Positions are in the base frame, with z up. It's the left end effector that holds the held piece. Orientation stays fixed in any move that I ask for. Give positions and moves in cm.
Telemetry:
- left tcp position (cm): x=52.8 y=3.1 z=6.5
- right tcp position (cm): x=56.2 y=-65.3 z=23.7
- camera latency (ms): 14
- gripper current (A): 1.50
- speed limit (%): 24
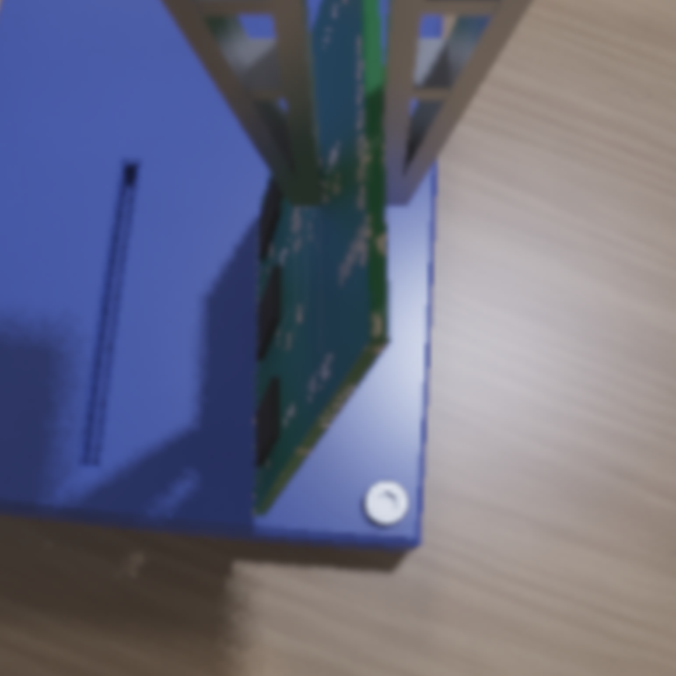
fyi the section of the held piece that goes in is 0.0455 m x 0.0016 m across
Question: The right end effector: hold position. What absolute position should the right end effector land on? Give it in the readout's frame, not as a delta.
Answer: x=56.2 y=-65.3 z=23.7
